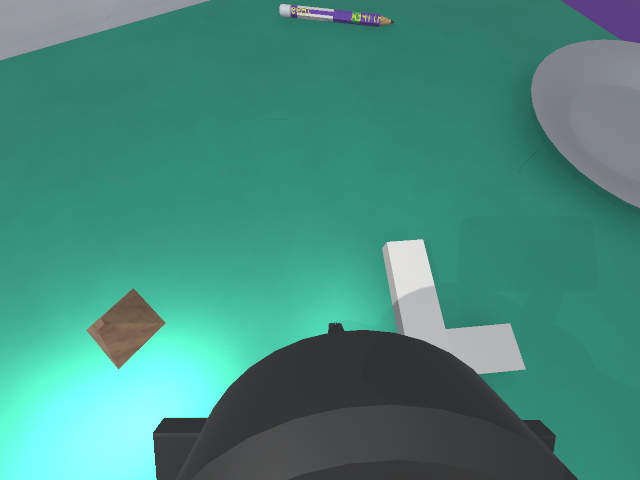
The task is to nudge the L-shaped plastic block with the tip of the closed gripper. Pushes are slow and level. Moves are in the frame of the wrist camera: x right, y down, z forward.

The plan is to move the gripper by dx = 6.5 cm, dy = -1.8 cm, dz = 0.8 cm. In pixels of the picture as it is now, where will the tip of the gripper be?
[441, 293]

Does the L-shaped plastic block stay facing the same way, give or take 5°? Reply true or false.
false
